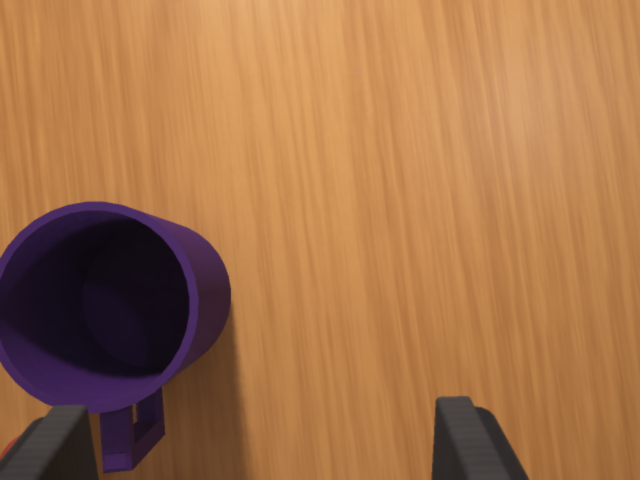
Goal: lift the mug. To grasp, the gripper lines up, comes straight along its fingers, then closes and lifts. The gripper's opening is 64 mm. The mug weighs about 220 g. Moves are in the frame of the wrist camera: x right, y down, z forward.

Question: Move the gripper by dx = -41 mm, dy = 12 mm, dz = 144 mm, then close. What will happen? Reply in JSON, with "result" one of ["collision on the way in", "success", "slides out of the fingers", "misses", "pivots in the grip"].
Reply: {"result": "collision on the way in"}

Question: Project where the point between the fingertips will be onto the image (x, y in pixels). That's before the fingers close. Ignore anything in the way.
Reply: (209, 354)
